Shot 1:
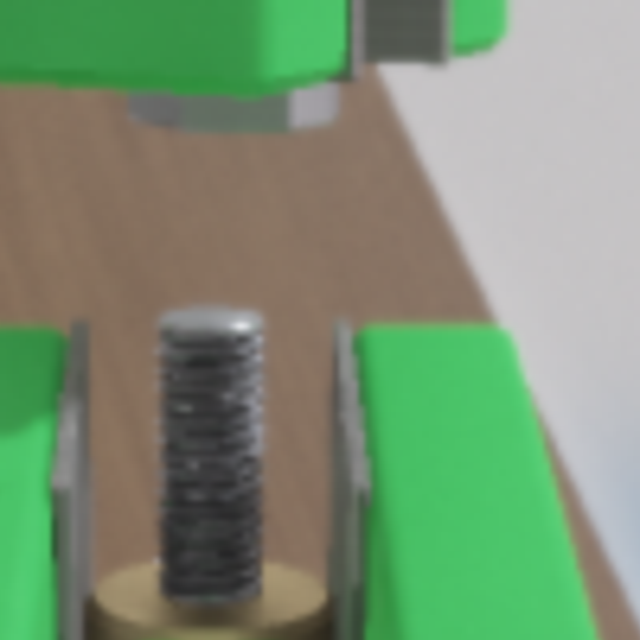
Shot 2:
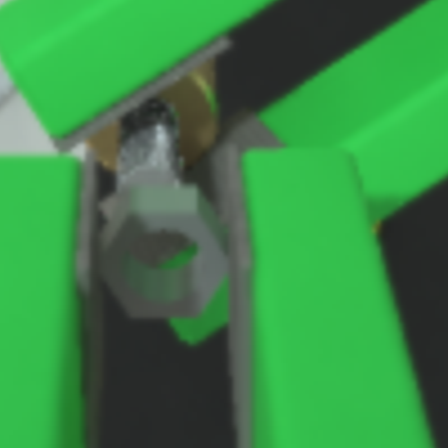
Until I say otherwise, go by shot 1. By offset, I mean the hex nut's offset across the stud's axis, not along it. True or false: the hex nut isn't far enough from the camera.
True
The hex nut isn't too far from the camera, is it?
No, it isn't.
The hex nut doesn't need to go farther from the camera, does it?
Yes, it does.
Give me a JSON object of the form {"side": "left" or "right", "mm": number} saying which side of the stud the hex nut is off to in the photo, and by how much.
{"side": "right", "mm": 1.2}
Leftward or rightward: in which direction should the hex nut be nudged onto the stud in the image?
Leftward
